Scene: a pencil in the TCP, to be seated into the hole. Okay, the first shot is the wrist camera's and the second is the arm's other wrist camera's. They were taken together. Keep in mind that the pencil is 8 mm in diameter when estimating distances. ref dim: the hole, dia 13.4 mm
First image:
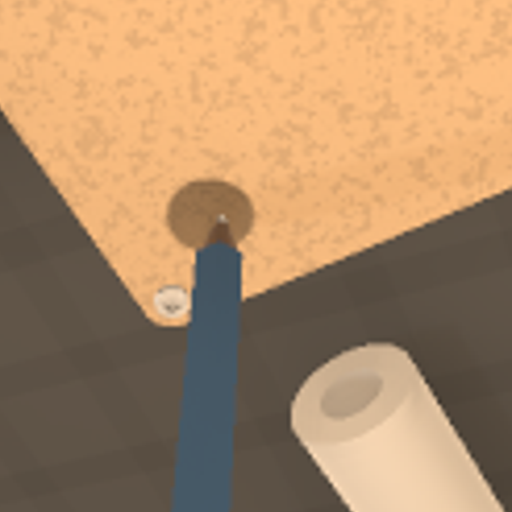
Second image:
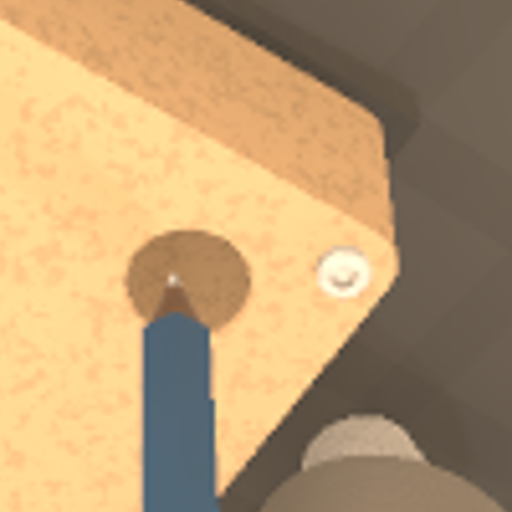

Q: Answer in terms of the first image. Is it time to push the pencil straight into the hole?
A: Yes. It's lined up and straight, so push it straight in.
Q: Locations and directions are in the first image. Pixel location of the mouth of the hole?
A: [210, 218]
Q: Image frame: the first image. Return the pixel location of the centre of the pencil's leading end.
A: [222, 215]
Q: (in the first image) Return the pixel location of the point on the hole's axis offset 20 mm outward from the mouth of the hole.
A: [206, 293]
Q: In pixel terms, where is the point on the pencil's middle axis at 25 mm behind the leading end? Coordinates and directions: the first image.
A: [215, 316]
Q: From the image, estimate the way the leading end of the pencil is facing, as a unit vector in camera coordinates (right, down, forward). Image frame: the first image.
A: [0.07, -0.72, 0.70]
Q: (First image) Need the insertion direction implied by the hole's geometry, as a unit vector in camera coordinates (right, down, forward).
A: [0.05, -0.69, 0.72]
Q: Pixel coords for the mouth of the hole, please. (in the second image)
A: [188, 286]
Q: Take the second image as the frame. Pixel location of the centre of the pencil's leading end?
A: [174, 276]
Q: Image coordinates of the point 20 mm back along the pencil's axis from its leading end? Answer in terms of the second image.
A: [176, 388]
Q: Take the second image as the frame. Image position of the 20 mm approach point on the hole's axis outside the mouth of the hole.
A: [184, 397]
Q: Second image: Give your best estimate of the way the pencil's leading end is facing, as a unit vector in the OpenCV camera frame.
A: [-0.03, -0.68, 0.73]
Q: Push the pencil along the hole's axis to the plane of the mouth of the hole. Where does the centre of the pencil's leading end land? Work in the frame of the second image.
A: [174, 276]
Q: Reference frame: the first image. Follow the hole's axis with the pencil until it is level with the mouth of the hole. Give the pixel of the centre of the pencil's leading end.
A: [222, 215]
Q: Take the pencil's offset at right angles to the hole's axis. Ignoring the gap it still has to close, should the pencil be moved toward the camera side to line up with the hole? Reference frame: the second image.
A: No
